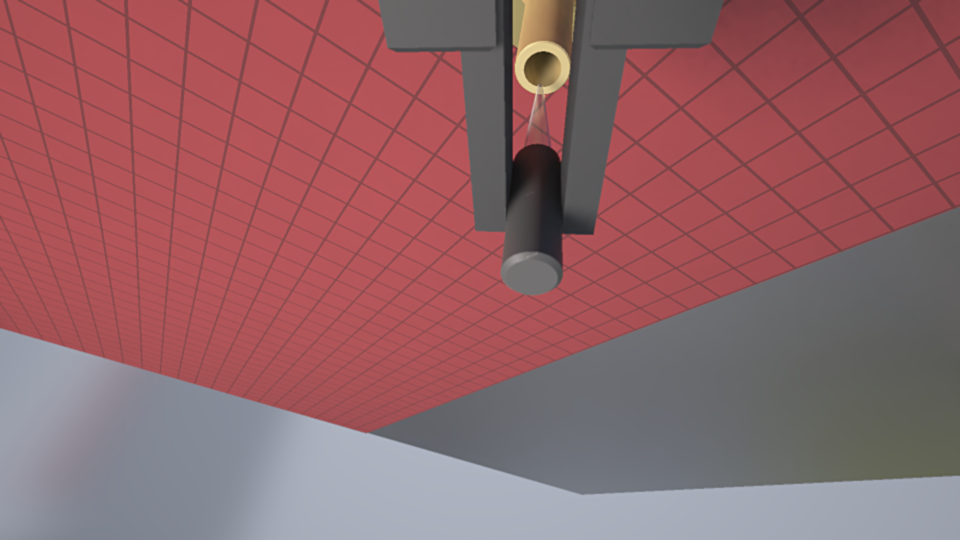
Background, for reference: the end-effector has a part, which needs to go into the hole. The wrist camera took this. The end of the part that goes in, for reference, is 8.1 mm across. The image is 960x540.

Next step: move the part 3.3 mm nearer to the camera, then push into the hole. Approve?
No. Swing the part's tail end 9 degrees further from the camera, pivoting on its tip. Then make that move, and push it straight in.
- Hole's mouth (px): (542, 69)
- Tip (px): (540, 86)
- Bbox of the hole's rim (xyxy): [523, 51, 561, 87]
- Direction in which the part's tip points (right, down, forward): [0.11, -0.73, 0.67]
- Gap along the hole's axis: 3.7 mm
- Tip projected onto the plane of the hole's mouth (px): (541, 79)
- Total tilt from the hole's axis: 9 degrees
